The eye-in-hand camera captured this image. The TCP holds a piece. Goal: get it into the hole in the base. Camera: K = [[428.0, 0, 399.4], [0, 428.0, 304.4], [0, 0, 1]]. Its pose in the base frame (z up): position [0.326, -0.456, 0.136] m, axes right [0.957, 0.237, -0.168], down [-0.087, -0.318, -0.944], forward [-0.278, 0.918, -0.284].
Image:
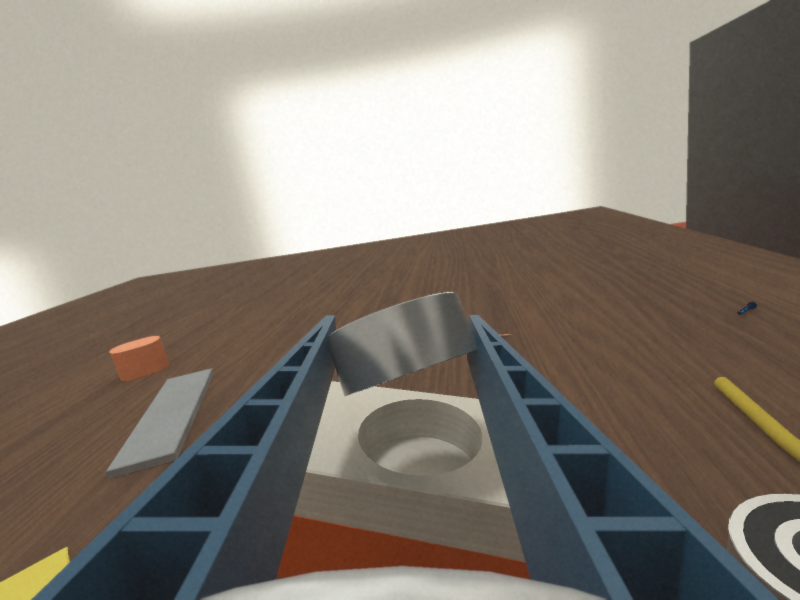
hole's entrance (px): (419, 432)
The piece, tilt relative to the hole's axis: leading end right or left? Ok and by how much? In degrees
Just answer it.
right, 20 degrees
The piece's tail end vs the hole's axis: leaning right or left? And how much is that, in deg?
left, 20 degrees
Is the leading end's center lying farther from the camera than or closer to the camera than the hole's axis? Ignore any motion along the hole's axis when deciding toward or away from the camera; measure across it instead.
closer
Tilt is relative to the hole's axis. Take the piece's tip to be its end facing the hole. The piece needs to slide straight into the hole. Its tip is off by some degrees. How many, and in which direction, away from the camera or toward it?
28 degrees, toward the camera.
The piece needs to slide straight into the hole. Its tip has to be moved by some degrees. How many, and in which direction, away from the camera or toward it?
28 degrees, away from the camera.
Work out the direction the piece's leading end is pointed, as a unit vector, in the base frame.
[0.28, -0.37, -0.89]
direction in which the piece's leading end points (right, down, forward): [0.33, 0.93, -0.16]
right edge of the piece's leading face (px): (478, 349)
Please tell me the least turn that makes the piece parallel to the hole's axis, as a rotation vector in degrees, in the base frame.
[22, 26, -4]
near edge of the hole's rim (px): (420, 475)
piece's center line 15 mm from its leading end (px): (396, 329)
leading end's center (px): (411, 372)
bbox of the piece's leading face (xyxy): [344, 349, 478, 396]
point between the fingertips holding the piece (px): (402, 337)
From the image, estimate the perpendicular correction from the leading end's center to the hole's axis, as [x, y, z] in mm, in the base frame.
[0.4, 13.1, -0.1]
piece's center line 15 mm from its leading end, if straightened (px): (412, 330)
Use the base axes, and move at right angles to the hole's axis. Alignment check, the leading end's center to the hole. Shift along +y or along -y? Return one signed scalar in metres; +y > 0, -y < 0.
0.0131
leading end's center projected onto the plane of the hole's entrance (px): (411, 453)
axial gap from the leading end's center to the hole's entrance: 0.0320 m
